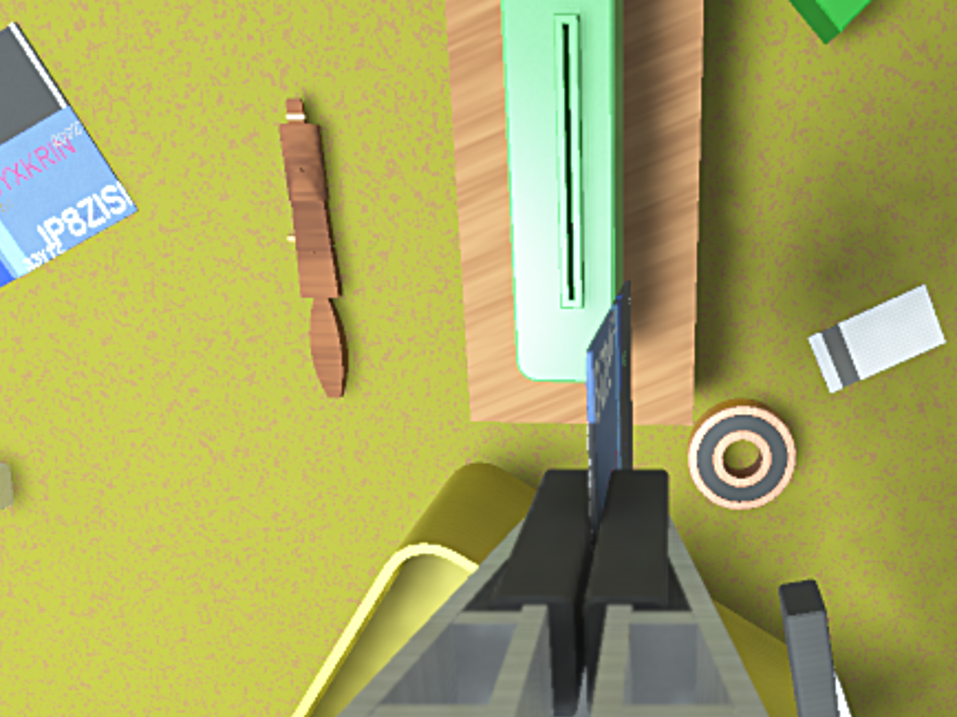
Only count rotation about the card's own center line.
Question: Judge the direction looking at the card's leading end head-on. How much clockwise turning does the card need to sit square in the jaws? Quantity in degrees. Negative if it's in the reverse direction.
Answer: 0
